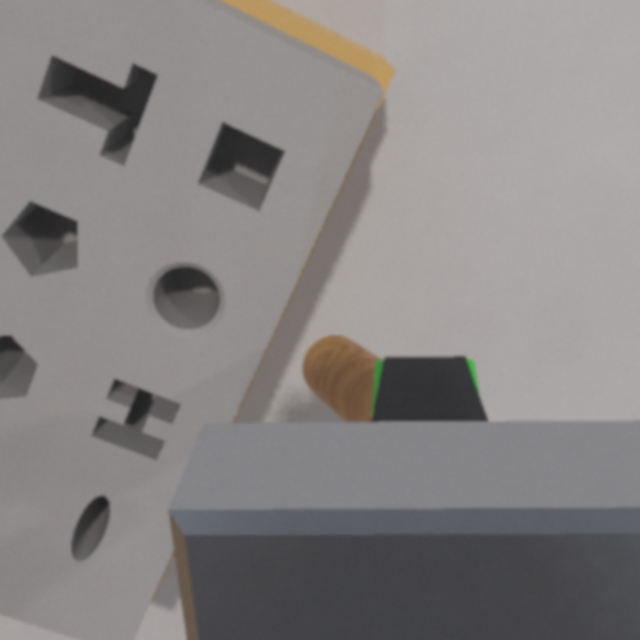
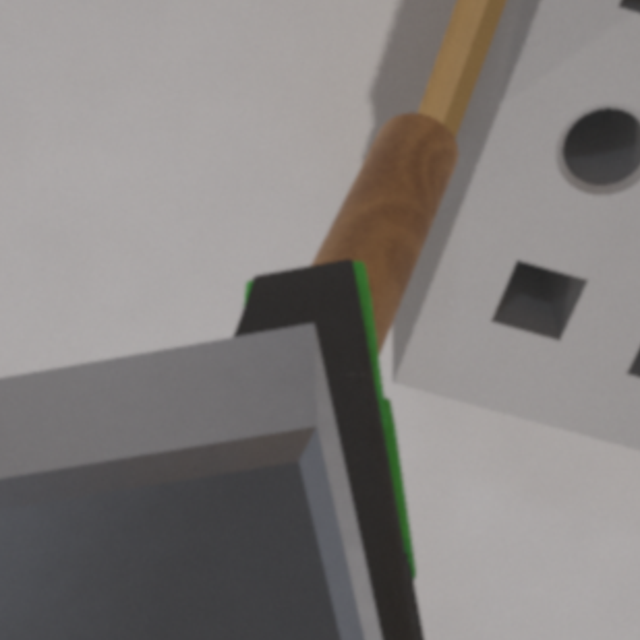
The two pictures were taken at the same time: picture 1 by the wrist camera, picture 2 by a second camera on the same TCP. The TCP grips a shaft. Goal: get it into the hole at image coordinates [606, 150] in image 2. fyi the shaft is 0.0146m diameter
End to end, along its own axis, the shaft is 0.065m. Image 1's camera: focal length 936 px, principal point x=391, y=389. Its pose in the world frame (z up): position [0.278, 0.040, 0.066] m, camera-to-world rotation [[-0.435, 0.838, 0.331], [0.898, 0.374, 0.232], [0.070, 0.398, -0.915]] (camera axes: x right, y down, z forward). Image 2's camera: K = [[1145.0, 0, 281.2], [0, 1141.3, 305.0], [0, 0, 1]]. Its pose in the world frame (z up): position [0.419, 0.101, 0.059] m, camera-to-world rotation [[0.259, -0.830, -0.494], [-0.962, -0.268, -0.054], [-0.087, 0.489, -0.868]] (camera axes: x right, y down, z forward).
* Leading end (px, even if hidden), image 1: x=332, y=365
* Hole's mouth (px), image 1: x=185, y=300
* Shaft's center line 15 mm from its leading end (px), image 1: x=352, y=381
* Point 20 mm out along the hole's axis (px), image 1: x=173, y=329
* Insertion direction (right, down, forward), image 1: [-0.07, -0.40, 0.91]
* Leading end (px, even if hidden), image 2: x=418, y=146
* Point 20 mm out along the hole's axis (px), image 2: x=624, y=193
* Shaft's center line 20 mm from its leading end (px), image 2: x=388, y=211
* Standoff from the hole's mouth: 14 mm
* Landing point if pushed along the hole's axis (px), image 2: x=417, y=118
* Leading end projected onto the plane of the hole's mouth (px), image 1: x=331, y=343
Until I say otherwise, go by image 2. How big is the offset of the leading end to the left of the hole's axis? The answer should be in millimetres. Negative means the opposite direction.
32
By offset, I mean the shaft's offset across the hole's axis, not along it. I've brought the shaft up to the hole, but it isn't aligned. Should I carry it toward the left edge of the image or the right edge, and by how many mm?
The right edge, 32 mm
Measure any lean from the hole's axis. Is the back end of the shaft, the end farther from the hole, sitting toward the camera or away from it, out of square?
Away from it
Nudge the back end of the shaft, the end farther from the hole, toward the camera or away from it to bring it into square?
Toward the camera
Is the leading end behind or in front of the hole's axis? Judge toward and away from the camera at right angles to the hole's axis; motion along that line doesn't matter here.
In front
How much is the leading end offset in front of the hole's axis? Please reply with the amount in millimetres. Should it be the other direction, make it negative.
16
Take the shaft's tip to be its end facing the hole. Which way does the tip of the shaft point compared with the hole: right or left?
Right
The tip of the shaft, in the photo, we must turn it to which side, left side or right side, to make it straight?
left
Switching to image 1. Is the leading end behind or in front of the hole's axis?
Behind
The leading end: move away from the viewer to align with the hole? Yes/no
No
